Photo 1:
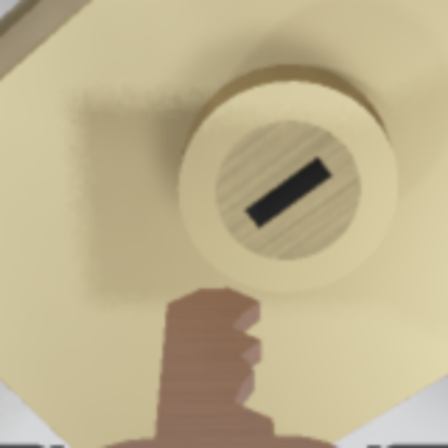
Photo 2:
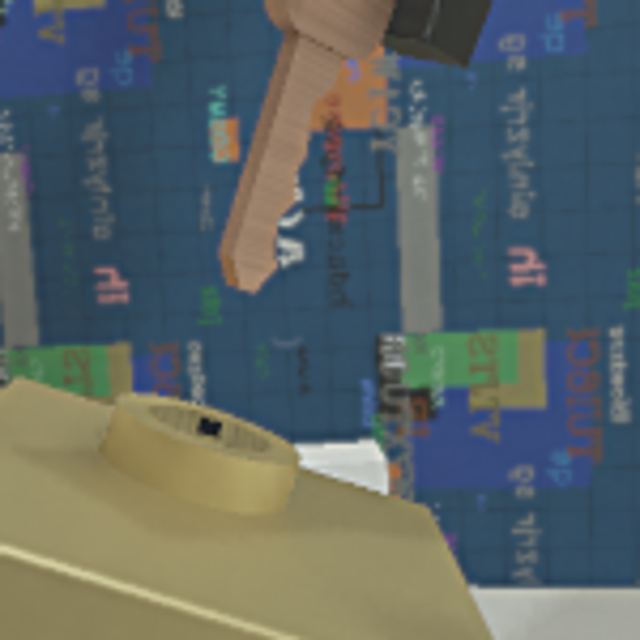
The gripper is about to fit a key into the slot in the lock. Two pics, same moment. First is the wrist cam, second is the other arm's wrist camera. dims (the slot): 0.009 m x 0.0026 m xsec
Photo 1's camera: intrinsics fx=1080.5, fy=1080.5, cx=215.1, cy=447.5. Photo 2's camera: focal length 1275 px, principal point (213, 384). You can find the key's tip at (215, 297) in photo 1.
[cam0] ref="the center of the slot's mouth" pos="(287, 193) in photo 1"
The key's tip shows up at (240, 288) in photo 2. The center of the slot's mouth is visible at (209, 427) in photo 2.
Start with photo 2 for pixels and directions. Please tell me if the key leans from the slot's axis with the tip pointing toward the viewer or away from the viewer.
Toward

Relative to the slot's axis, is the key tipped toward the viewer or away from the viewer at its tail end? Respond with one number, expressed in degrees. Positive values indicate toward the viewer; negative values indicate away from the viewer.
-2.4

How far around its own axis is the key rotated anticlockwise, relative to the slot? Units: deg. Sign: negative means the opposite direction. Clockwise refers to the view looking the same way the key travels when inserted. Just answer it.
-36.6

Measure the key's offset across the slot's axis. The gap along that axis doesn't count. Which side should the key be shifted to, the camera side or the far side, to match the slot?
The far side, 7.3 mm.

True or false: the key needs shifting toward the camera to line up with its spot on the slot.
False

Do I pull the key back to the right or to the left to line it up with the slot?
right

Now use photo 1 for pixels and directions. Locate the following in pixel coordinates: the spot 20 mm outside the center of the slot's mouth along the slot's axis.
(295, 282)

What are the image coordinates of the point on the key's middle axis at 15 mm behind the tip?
(215, 380)

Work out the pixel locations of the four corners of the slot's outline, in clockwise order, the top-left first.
(243, 209), (317, 155), (333, 175), (259, 229)

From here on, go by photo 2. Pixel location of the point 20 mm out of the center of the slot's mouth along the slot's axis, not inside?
(265, 254)

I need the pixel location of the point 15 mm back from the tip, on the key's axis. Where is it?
(284, 146)

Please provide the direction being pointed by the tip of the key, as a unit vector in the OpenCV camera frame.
[-0.29, 0.95, 0.13]

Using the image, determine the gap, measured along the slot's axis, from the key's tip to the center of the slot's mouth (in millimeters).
16.4

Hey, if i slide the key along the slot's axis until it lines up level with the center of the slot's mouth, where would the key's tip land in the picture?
(192, 436)

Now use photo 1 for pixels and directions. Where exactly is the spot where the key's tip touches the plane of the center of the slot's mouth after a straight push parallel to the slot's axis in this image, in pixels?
(219, 224)
